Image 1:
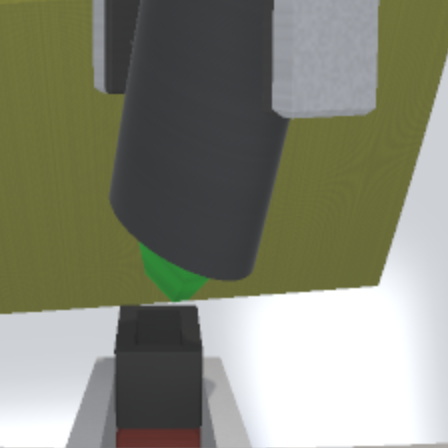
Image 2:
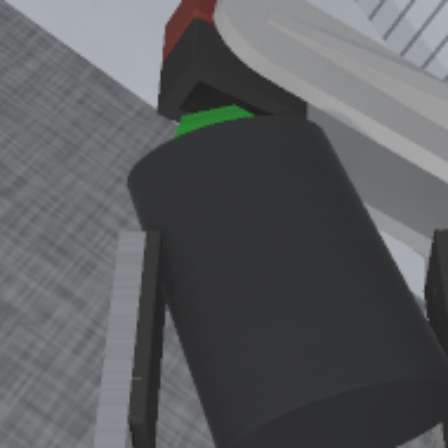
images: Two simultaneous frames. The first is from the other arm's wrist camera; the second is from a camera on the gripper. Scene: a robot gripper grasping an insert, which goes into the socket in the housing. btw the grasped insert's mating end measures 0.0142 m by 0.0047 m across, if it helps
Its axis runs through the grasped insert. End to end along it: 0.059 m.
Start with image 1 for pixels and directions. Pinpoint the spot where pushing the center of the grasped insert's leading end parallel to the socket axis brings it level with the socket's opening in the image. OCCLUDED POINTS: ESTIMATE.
(166, 316)
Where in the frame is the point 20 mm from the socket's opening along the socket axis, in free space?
(158, 193)
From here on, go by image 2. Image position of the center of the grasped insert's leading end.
(208, 117)
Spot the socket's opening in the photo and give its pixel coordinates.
(232, 114)
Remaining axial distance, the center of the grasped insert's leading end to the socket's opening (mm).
4.7 mm
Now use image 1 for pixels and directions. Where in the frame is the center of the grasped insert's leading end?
(166, 286)
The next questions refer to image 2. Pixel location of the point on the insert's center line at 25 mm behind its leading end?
(258, 230)
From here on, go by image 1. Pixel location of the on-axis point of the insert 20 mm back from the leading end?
(190, 168)
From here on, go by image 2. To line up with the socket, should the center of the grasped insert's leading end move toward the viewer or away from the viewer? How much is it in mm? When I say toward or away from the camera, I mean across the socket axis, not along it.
3.4 mm away
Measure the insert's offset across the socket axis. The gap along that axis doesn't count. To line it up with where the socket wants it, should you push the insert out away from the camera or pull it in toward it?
Push out
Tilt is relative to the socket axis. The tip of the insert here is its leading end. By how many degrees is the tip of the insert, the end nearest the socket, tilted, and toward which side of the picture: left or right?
18° to the left
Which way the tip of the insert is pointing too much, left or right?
It points too much to the left.
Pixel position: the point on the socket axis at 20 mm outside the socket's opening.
(230, 204)
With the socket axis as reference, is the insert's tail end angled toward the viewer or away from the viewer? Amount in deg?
1 deg toward
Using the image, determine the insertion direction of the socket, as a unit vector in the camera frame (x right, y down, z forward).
[0.00, -0.72, 0.69]
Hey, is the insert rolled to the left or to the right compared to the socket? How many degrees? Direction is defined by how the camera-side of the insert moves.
31 deg left
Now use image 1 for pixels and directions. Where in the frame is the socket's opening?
(158, 326)
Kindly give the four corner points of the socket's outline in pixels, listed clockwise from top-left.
(137, 309), (180, 309), (182, 344), (134, 344)
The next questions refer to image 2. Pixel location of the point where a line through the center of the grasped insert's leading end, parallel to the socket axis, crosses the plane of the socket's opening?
(209, 97)
